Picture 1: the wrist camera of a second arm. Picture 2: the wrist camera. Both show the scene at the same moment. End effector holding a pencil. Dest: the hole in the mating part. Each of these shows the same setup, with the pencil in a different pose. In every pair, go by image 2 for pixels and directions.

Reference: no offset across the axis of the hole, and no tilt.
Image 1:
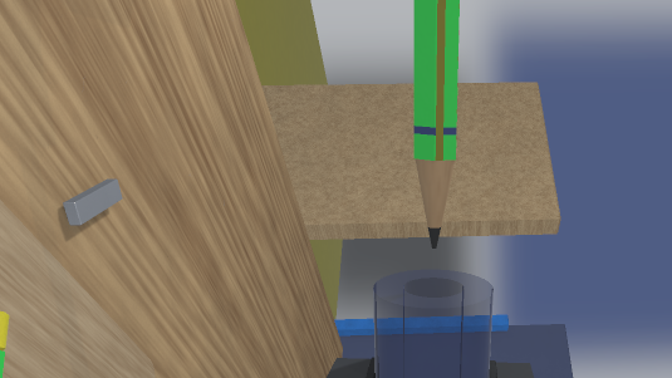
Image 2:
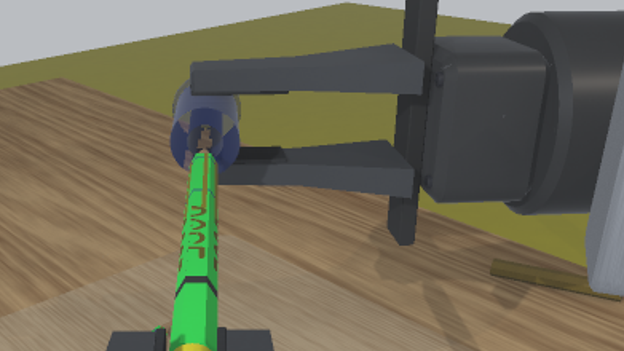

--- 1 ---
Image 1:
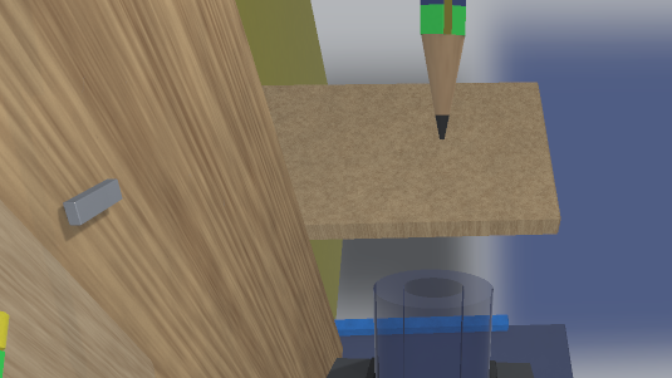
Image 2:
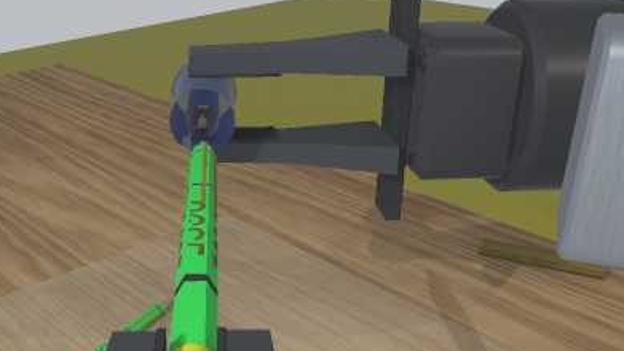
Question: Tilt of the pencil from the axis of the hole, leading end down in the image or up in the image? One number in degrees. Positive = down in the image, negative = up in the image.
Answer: -0.3

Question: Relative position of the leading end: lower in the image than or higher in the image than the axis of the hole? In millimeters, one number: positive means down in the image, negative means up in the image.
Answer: -1.1

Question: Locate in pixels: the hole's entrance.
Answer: (202, 122)

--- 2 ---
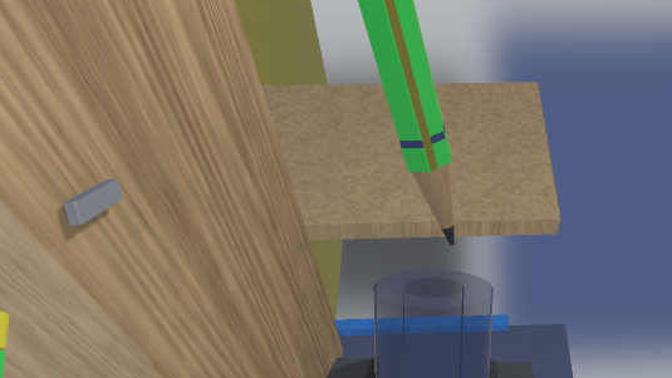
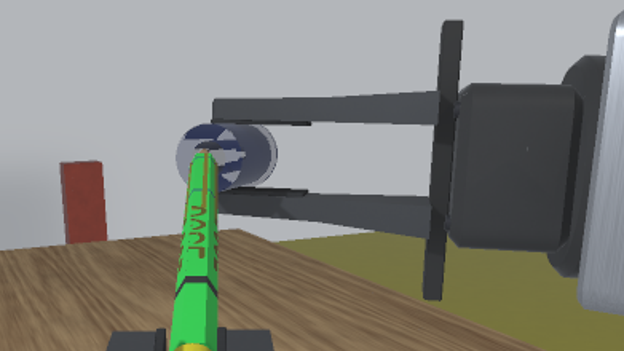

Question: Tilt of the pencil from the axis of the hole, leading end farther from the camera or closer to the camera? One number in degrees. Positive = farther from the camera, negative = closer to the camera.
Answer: 14.5

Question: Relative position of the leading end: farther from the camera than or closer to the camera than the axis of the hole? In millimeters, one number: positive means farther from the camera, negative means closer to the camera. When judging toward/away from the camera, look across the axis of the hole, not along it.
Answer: -1.7

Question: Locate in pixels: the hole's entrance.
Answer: (208, 158)

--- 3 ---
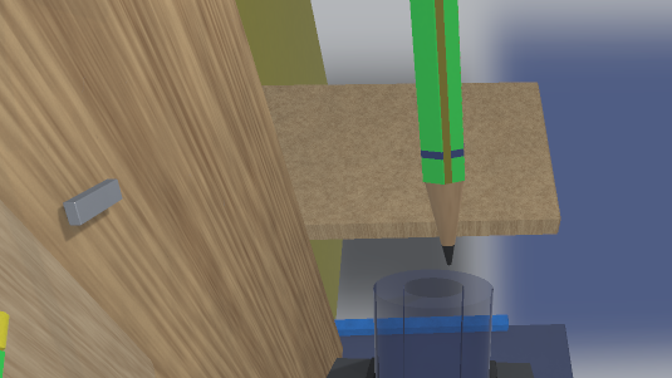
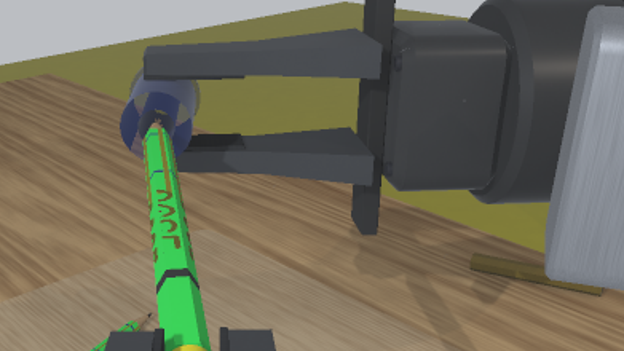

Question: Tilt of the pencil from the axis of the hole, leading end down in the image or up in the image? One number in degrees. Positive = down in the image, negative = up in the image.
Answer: -4.0

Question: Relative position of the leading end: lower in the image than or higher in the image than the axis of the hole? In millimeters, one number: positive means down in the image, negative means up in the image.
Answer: -2.8

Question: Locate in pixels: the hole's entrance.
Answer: (156, 127)
